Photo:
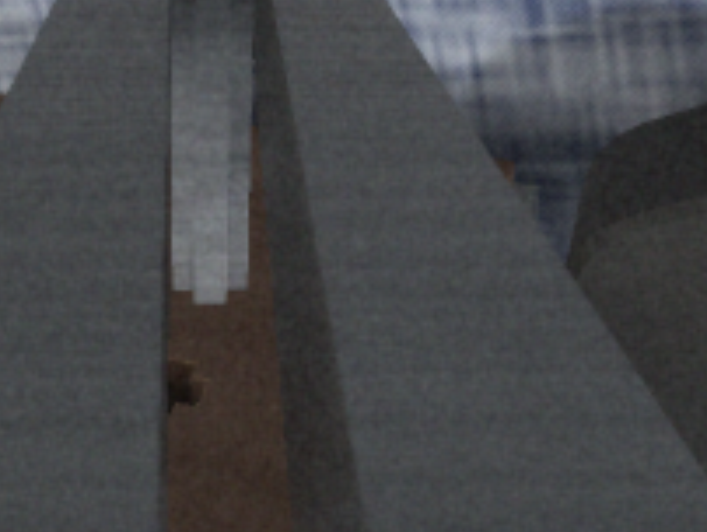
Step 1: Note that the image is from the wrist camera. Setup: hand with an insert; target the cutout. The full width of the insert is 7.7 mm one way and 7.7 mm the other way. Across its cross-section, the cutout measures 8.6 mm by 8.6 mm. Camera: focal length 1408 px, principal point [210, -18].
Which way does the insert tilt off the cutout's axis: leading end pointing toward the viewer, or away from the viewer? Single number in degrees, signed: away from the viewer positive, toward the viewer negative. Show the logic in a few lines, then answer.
If it were straight, the insert would be seen about 55° from end-on
It's seen about 53° from end-on
Its back end leans 55 - 53 = 2° toward the viewer, so its leading end points away from the viewer
So: 2

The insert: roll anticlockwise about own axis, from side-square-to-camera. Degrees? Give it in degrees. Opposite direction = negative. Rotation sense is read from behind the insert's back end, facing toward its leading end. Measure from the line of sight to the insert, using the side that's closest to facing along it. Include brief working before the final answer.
Across its leading end, its midline runs from [177, 284] to [241, 283]
Square to the camera, that would run from [177, 283] to [241, 284]
So it's rolled about 1° anticlockwise
So: 1

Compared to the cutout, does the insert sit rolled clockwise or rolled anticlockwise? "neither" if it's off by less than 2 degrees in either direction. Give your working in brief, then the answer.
Across its leading end, its midline runs from [177, 284] to [241, 283]
Matched to the cutout, that would run from [179, 277] to [239, 290]
So it's rolled about 21° anticlockwise
So: anticlockwise

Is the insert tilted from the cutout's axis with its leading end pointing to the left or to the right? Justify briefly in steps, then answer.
Leading end at [209, 284]
30 mm back along its center line: [211, 26]
If it were straight, that would be at [194, 24]
The difference has a component of 17.0 px to the right
At about 10.43 px/mm, that's 17.0 / 10.43 = 1.6 mm
Its back end leans asin(1.6 / 30) = 3° that way, so its leading end points to the left
So: left

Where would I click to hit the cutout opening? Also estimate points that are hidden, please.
[164, 384]

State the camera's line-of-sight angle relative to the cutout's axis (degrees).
51

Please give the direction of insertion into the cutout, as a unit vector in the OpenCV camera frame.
[0.05, 0.92, 0.40]

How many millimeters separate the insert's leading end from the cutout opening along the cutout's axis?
13.2 mm

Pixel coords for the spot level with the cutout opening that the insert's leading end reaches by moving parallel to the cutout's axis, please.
[215, 385]
